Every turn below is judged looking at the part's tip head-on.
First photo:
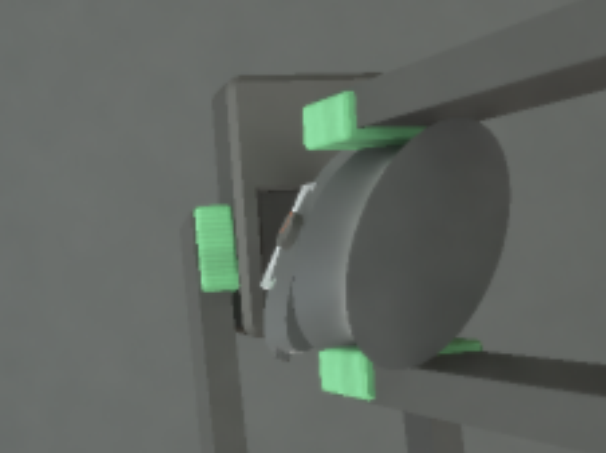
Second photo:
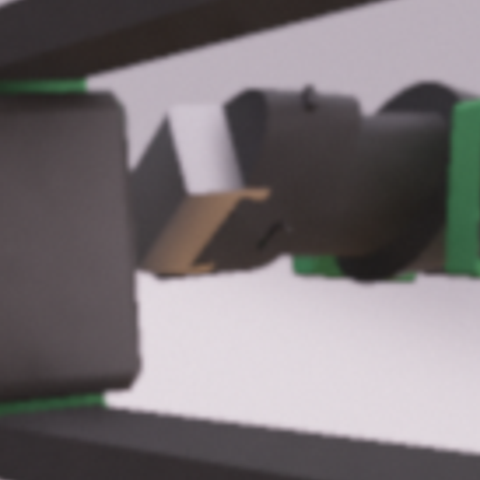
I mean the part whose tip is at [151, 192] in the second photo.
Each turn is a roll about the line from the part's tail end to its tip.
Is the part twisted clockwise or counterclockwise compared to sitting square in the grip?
counterclockwise
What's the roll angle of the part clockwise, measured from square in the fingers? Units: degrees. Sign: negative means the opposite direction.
-28
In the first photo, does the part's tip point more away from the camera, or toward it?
away
